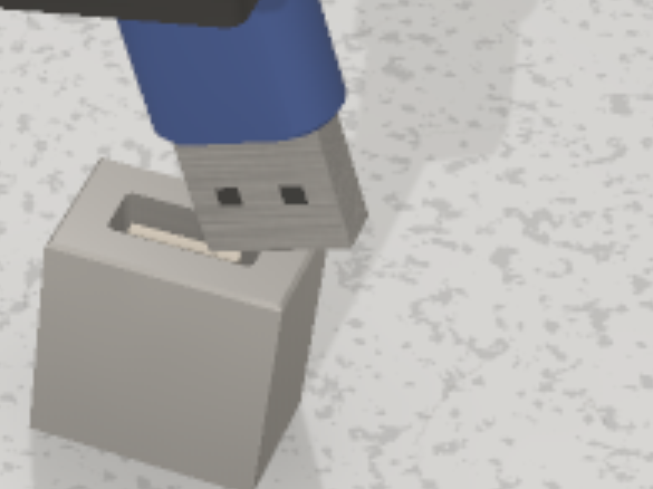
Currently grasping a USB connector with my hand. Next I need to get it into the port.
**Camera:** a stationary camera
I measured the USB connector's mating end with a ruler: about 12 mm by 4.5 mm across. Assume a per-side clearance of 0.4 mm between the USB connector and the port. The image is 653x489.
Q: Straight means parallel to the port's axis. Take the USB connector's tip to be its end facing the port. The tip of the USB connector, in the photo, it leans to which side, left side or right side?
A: right
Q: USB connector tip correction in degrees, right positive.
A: -21
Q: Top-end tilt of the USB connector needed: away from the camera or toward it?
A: The top end needs tilting 3° toward the camera.
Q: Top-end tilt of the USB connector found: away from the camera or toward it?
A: The top end is tilted 3° away from the camera.
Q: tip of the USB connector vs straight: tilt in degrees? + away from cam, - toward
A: -3°
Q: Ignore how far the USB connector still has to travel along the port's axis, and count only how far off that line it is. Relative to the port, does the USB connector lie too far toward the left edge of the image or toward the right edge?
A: It lies too far toward the right edge.
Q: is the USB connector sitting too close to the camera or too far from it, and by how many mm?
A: too close to the camera, 9.2 mm
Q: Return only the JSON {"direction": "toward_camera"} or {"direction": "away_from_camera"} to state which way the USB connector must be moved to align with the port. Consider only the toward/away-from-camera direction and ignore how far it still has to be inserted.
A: {"direction": "away_from_camera"}
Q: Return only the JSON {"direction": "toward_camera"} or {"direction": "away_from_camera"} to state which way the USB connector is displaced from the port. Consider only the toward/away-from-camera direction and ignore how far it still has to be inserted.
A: {"direction": "toward_camera"}
